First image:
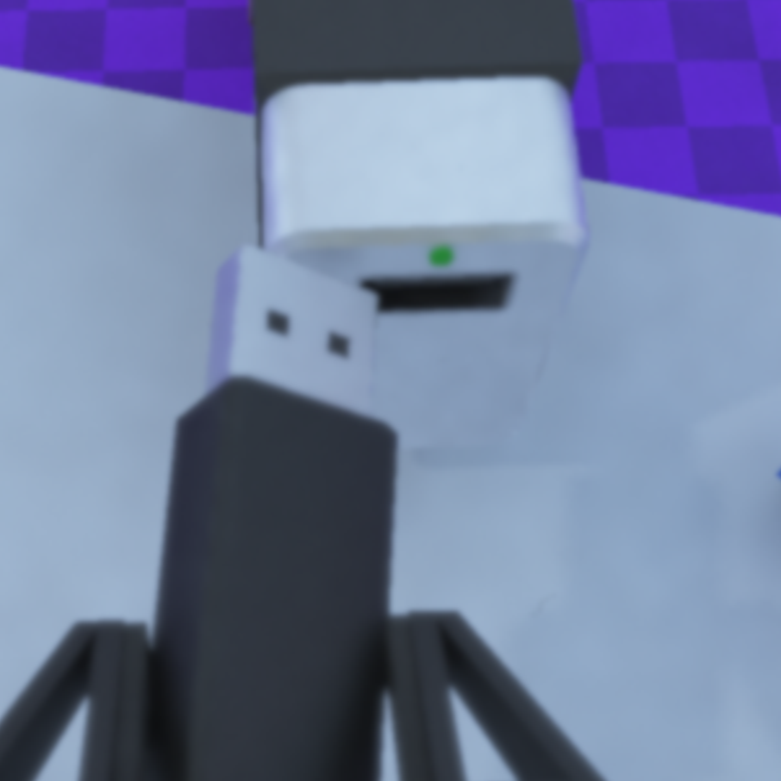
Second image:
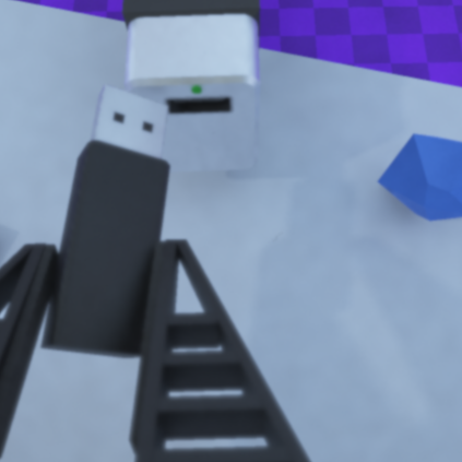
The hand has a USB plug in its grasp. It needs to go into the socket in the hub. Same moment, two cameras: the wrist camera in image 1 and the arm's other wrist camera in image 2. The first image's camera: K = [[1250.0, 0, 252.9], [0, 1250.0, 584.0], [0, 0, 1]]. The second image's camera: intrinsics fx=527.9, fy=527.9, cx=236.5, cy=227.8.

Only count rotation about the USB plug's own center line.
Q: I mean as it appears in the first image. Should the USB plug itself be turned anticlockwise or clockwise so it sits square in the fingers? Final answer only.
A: anticlockwise
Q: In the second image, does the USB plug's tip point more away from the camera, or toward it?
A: away
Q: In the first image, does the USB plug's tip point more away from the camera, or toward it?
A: away
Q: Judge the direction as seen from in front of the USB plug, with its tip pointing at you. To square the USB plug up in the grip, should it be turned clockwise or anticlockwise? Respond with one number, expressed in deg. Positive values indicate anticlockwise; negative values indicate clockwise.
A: -30
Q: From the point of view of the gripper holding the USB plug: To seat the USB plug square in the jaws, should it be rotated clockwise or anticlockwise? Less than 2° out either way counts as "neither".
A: anticlockwise
